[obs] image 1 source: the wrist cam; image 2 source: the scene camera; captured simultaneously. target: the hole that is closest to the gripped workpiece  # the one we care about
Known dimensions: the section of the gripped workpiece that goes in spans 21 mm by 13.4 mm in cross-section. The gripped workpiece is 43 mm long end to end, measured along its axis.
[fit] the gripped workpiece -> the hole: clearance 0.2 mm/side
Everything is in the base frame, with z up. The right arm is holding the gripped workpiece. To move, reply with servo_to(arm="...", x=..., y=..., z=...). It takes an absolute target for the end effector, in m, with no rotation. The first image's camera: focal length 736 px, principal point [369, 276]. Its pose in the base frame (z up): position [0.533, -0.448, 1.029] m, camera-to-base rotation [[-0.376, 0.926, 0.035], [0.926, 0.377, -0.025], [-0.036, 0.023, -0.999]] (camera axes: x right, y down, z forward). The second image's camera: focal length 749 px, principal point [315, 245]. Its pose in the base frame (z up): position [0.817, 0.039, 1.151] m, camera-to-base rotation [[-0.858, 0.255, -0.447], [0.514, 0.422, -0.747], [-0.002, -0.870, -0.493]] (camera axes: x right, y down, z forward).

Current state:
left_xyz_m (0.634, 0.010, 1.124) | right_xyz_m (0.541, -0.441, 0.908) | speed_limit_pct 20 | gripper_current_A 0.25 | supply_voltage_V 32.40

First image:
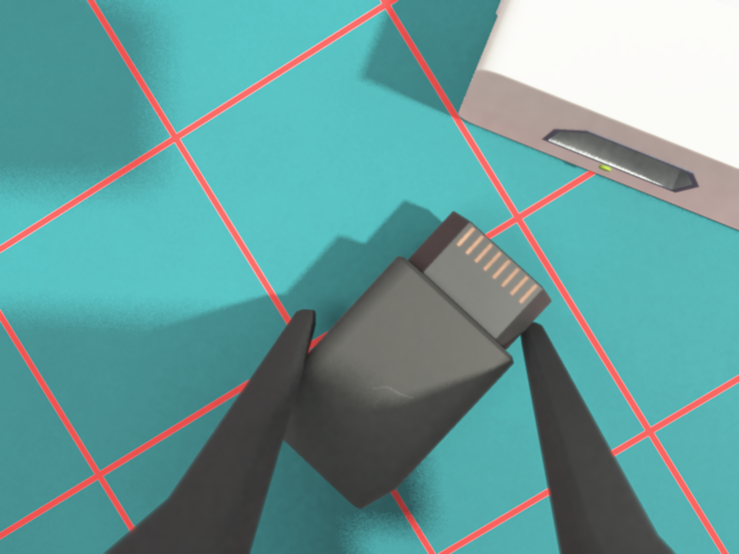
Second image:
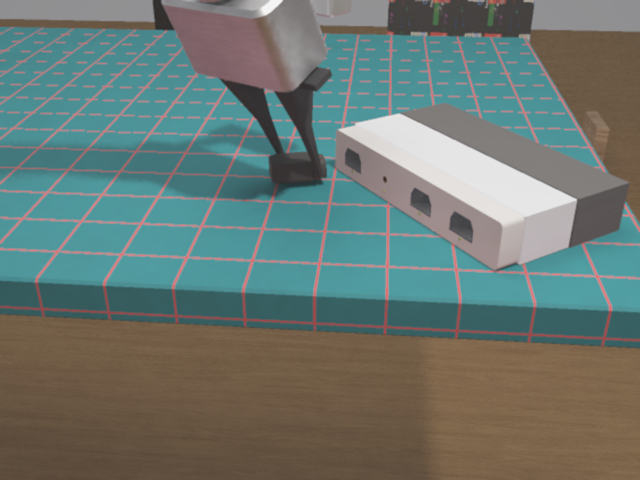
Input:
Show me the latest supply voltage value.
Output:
32.40 V

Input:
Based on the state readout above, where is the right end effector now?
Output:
(0.541, -0.441, 0.908)
